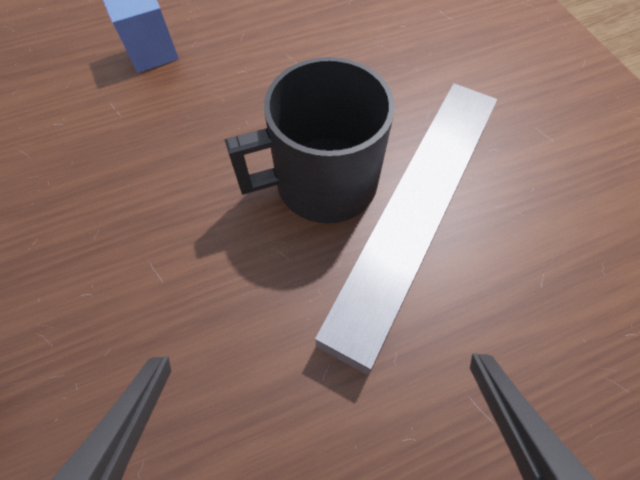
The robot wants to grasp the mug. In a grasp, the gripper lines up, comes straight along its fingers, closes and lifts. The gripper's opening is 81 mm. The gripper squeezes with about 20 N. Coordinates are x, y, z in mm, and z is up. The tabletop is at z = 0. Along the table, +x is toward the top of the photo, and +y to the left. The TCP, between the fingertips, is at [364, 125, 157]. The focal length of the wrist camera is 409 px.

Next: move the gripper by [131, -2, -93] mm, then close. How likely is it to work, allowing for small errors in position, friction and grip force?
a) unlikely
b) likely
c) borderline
a
